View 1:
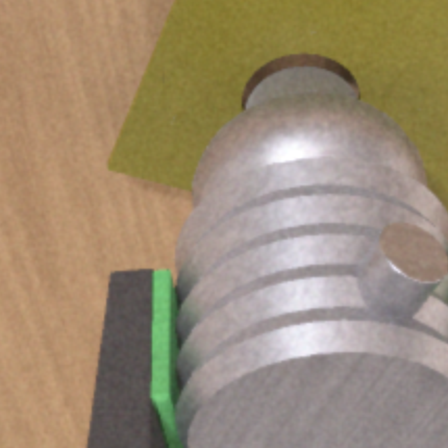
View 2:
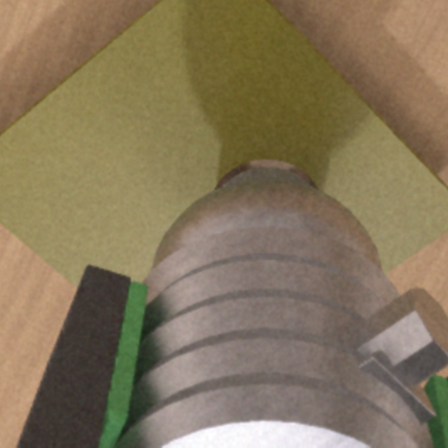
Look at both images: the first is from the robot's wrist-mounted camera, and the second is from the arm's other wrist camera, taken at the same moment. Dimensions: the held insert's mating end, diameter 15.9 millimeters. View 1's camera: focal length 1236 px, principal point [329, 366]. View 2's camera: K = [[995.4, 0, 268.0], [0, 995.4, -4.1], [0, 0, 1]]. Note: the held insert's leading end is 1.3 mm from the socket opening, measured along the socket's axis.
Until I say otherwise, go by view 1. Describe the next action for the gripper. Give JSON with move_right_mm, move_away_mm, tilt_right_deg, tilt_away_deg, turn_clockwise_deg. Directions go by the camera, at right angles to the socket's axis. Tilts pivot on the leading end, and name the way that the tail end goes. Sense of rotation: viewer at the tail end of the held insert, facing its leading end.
{"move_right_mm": 0.0, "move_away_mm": -0.4, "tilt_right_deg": 0, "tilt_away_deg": 0, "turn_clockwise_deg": 0}
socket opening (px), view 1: [301, 100]
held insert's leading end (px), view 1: [301, 109]
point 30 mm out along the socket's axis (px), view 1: [315, 261]
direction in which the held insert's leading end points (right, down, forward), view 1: [-0.08, -0.80, 0.59]
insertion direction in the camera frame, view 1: [-0.07, -0.80, 0.59]
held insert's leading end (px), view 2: [267, 210]
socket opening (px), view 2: [266, 206]
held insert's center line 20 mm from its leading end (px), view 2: [267, 301]
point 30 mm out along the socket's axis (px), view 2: [266, 352]
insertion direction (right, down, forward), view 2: [0.00, -0.40, 0.92]
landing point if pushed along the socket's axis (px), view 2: [267, 205]
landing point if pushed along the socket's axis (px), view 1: [301, 102]
